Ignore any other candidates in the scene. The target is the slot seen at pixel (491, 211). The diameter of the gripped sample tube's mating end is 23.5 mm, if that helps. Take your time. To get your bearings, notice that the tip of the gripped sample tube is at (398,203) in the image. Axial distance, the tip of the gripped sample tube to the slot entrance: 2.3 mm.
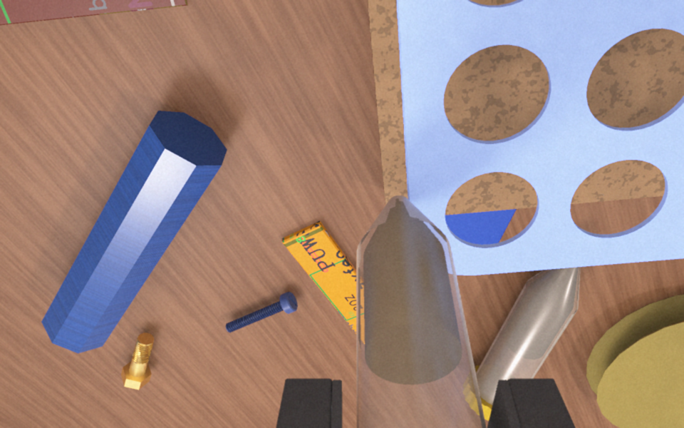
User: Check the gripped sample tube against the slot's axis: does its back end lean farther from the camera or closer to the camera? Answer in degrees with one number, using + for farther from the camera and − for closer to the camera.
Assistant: 3

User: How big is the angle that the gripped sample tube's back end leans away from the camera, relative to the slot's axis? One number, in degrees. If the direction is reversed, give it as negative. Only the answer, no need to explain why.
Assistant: 3

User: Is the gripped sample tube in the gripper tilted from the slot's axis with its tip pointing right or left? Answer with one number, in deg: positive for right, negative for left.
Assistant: 1

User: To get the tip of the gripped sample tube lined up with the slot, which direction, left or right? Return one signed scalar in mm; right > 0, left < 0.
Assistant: 24.4

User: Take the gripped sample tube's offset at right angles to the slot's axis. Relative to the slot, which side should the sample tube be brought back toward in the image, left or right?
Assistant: Right

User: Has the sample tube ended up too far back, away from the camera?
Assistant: No

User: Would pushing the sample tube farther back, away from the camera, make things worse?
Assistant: No
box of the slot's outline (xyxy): [445, 171, 539, 248]
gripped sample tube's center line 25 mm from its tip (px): (404,266)
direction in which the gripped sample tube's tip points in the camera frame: [0.01, -0.62, 0.78]
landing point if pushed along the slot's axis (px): (397,199)
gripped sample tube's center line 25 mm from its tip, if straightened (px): (406,262)
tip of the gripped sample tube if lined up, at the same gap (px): (493,216)
